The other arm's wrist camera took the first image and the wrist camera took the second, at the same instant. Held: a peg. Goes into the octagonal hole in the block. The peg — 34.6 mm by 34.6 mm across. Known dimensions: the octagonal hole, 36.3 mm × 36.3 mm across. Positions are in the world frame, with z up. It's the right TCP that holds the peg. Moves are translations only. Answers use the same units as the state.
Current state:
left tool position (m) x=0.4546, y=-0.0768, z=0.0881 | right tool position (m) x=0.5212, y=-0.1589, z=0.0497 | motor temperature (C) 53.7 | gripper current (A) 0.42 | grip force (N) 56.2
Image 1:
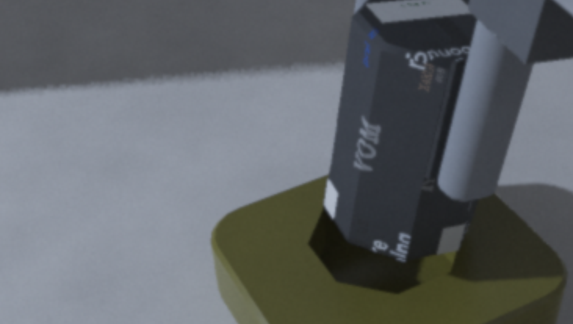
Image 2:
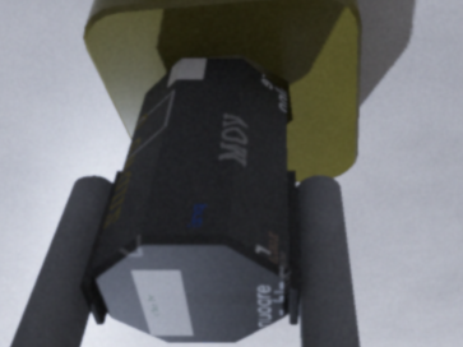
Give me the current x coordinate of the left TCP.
0.4546
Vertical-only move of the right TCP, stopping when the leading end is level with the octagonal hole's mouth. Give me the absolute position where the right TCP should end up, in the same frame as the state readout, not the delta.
x=0.5212, y=-0.1589, z=0.0442
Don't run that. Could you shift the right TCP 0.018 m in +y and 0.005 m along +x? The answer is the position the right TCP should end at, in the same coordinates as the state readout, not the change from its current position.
x=0.5262, y=-0.1409, z=0.0497
